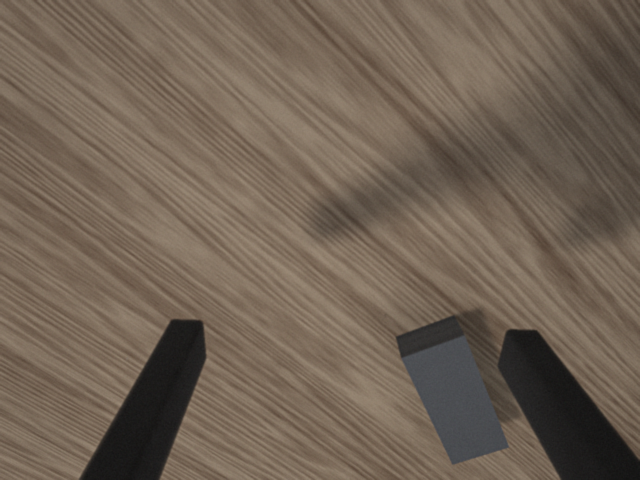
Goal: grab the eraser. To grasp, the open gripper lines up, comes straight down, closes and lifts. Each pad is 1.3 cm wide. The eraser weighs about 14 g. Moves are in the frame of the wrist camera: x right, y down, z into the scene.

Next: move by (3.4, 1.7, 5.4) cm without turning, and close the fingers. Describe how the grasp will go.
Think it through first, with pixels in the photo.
Open fingertips: (333, 349) and (530, 355)
Their height above the table: 0.3 cm
Way in: clear.
The fingers overlap it by 1.0 cm from their tips.
Width at the pads: 3.0 cm
Once gripped, the pads press on it about 5° from head-on.
Weight: about 14 g
Center of mass: (453, 392), 1.9 cm horizontally from the middle of where it's gripped
The pads can hold that.
Answer: It's held firmly, and lifts cleanly.
